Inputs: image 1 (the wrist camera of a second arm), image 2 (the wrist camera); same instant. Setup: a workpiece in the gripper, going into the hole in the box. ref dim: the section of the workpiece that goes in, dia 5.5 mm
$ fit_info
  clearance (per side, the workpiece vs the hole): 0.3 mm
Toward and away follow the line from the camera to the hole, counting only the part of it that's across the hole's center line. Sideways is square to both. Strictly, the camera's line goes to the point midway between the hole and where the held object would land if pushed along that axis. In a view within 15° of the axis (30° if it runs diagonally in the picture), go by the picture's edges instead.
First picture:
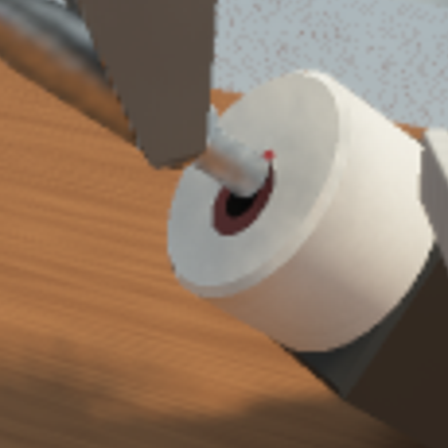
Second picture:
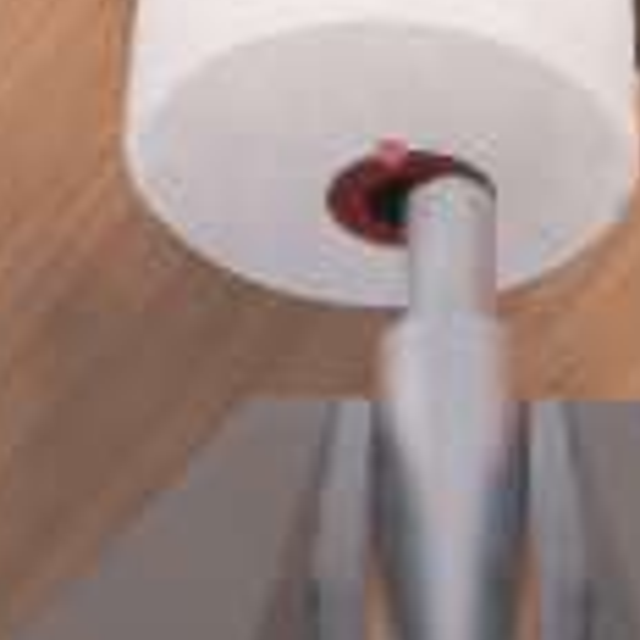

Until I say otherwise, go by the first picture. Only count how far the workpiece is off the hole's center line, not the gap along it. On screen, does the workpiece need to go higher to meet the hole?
No
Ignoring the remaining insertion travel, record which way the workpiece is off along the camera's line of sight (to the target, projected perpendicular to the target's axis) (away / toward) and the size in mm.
Toward, 3.1 mm
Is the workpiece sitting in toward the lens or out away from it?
in
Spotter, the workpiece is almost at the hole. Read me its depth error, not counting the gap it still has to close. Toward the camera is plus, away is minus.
+3.1 mm
